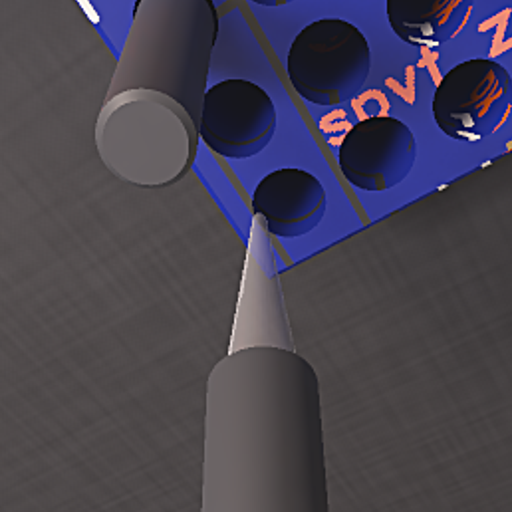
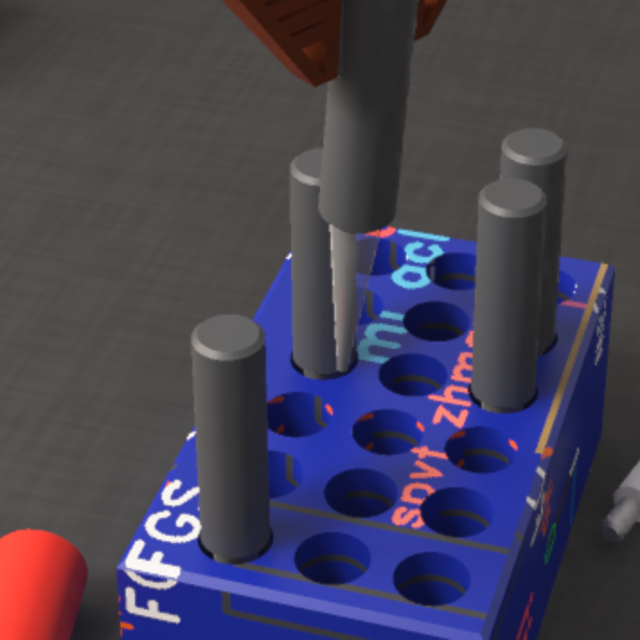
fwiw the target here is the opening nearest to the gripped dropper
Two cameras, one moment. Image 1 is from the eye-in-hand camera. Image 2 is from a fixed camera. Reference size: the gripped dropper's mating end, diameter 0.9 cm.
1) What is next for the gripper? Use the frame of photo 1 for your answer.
Tilt the gripped dropper's back end 5° towards the camera, pivoting on its tip. Shift the gripped dropper 4.2 mm left and 2.4 mm away from the camera. Then guide it straight in.
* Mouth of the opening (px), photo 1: (236, 119)
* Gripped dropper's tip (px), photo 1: (259, 218)
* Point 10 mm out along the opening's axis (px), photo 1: (234, 143)
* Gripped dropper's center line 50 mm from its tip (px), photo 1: (264, 493)
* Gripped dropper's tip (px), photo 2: (342, 368)
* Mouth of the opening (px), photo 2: (332, 558)
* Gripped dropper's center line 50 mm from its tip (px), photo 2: (364, 131)
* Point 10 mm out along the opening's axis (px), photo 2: (332, 516)
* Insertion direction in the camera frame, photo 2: [0.00, 0.83, 0.56]
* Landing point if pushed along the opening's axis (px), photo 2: (342, 541)
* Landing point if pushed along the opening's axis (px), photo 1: (261, 107)
